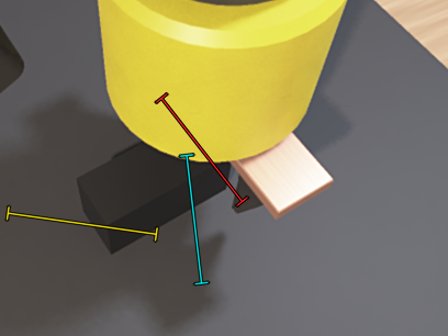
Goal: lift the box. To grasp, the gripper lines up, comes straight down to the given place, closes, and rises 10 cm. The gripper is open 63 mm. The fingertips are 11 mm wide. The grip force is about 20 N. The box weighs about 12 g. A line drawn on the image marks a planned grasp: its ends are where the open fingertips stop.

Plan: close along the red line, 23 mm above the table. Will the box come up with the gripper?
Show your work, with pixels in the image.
Open fingertips: (161, 98) and (242, 201)
Way in: clear.
The fingers overlap it by 8 mm from their tips.
Width at the pads: 25 mm
Once gripped, the pads press on it head-on.
Weight: about 12 g
Center of mass: (155, 184), 24 mm horizontally from the middle of where it's gripped
The pads can hold that.
Answer: Yes.
